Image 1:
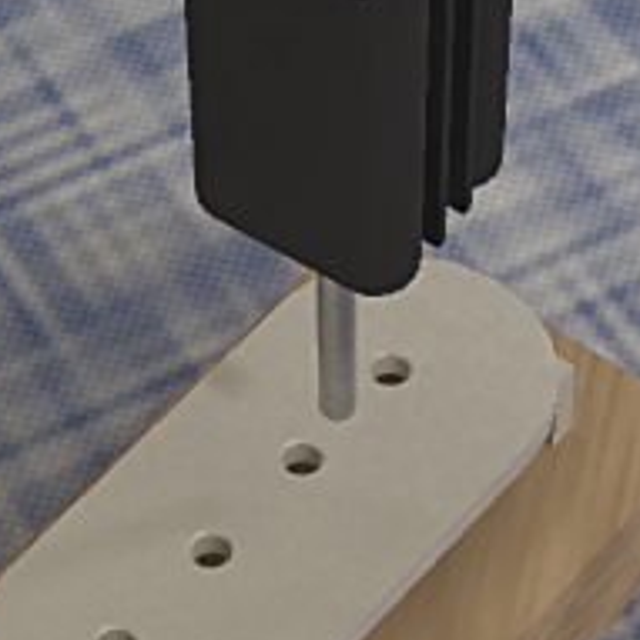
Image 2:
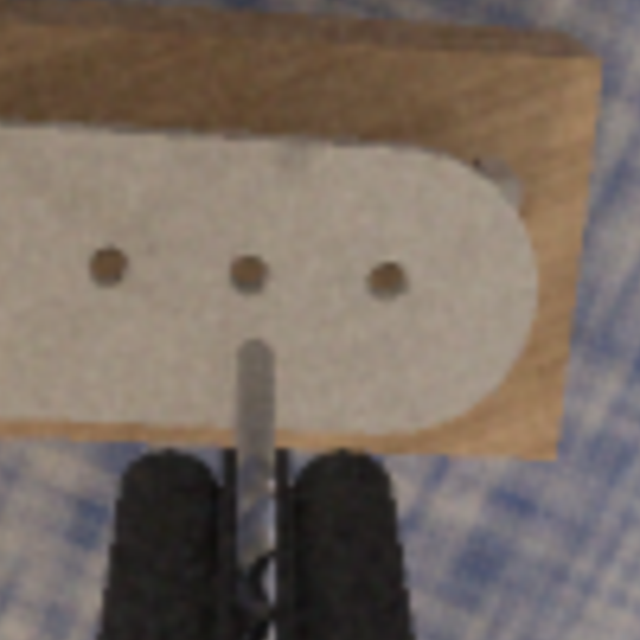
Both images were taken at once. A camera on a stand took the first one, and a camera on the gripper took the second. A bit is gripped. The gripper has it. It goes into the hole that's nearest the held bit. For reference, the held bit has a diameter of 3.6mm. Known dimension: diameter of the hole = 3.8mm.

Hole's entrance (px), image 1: x=302, y=456
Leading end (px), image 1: x=337, y=407
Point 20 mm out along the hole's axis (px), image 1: x=299, y=323
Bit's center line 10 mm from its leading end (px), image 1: x=337, y=347
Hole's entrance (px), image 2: x=249, y=274
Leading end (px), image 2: x=255, y=355
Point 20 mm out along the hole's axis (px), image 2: x=266, y=345
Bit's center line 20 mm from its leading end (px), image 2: x=255, y=453
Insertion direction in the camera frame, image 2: [-0.08, -0.21, 0.97]
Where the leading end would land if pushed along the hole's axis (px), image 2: x=246, y=316
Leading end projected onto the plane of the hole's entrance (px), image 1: x=338, y=478
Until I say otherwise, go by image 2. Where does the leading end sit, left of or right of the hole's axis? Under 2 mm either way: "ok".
ok
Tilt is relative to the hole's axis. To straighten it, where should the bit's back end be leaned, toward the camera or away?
It should be leaned toward the camera.
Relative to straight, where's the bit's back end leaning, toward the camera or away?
It's leaning away from the camera.
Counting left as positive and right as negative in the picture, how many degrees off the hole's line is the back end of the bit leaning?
5°
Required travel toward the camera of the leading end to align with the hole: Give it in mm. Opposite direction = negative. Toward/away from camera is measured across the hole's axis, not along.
4.1
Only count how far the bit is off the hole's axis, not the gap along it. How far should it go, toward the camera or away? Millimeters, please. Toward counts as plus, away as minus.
+4.1 mm
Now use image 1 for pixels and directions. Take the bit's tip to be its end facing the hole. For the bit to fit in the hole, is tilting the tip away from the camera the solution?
No
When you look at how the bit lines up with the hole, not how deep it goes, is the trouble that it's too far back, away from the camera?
No
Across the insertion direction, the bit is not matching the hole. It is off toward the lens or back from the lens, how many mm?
Toward the lens, 2.6 mm.
